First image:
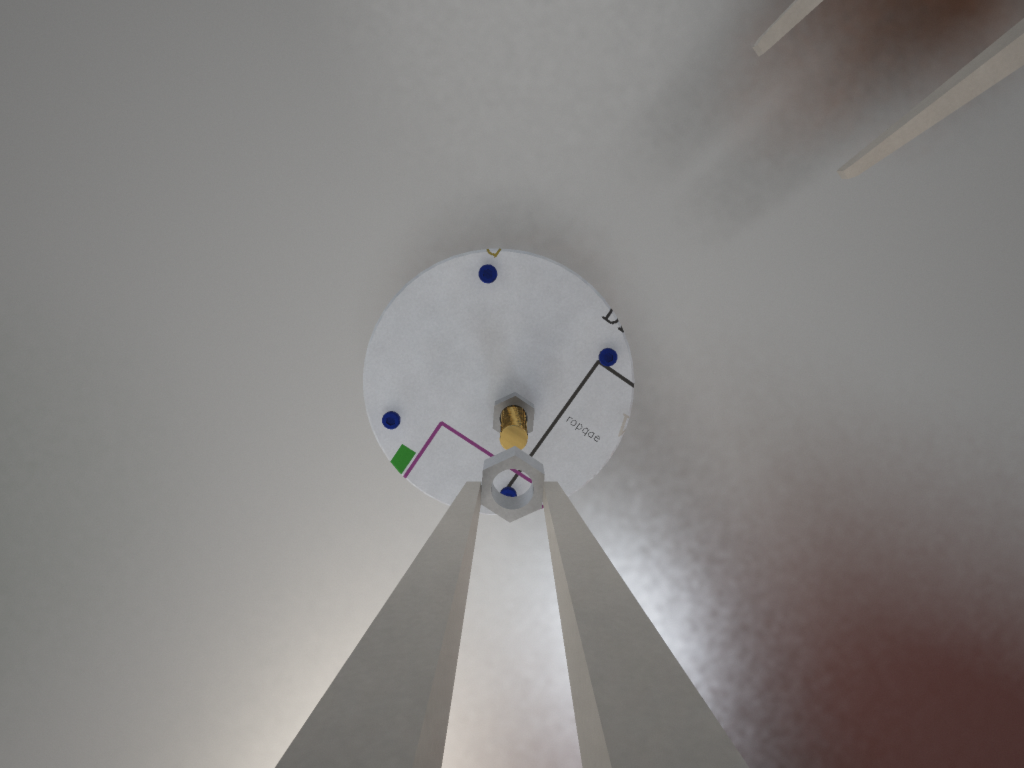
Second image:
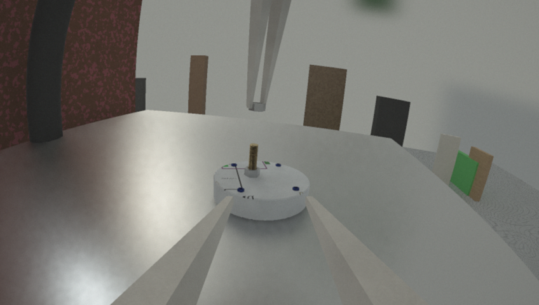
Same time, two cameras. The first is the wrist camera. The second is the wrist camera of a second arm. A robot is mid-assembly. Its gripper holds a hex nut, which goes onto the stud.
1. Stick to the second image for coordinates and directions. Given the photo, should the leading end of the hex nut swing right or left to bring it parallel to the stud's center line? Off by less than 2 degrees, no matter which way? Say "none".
none
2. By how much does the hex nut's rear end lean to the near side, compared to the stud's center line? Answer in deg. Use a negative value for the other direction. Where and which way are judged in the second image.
0.0
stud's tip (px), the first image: (513, 438)
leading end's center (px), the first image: (512, 477)
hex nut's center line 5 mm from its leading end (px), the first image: (512, 486)
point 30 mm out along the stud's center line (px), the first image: (514, 477)
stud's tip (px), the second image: (254, 144)
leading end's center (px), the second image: (257, 110)
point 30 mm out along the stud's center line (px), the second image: (256, 111)
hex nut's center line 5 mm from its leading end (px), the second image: (257, 104)
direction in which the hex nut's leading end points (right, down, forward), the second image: [-0.09, 0.95, 0.29]
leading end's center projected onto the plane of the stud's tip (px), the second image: (254, 144)
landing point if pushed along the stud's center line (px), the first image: (512, 438)
